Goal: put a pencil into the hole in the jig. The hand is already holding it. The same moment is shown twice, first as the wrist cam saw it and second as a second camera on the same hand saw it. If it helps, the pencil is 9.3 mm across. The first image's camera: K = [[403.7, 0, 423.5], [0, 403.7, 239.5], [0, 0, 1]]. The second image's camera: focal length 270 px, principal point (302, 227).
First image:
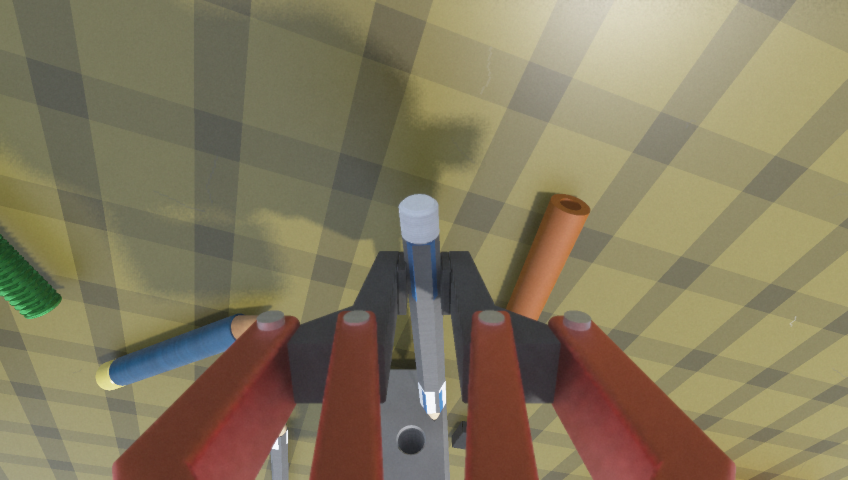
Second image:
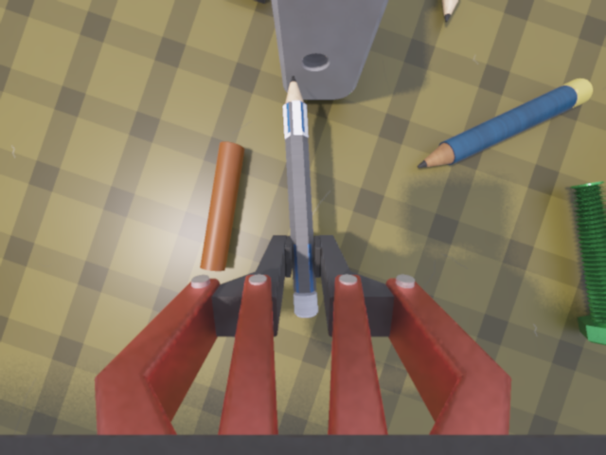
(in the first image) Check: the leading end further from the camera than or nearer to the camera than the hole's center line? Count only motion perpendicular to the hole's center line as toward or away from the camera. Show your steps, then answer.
The first image: leading end at (434, 420), hole at (411, 439)
The second image: leading end at (293, 76), hole at (315, 62)
Let g be the gap along the axis, d the offset away from the first image's camera, and s the offset to the right in the first image
s ≈ 8.7 mm
In the first image it looks 6.1 mm out along the axis: 0.45 g + 0.89 d - 0.05 s = 6.1
In the second image it looks 4.5 mm out along the axis: 0.85 g + 0.52 d - 0.02 s = 4.5
Solving: g = 1.5 mm, d = 6.6 mm
Answer: Further
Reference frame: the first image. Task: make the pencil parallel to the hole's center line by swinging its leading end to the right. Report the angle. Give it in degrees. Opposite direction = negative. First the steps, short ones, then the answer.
Leading end at (434, 420)
50 mm back along its center line: (428, 332)
If it were straight, that would be at (437, 332)
The difference has a component of 9.2 px to the left
At about 3.3 px/mm, that's 9.2 / 3.3 = 2.8 mm
Its tail end leans asin(2.8 / 50) = 3° that way, so its leading end points to the right
Answer: -3
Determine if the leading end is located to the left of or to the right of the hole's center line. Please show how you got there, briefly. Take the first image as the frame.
Leading end at (434, 420), hole at (411, 439)
Gap along the axis ≈ 1.4 mm
Pushed straight in, it lands at (434, 422)
Its miss has a component of 23.4 px to the right
Scale that way ≈ 2.68 px/mm
Offset = 23.4 / 2.68 = 8.7 mm
Answer: Right
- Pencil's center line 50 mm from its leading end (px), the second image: (299, 199)
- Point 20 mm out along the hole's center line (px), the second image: (315, 115)
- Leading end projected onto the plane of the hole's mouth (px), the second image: (293, 72)
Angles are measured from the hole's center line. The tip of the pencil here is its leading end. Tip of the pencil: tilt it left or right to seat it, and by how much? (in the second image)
Right by 3°
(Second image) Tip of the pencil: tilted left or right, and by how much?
Left by 3°
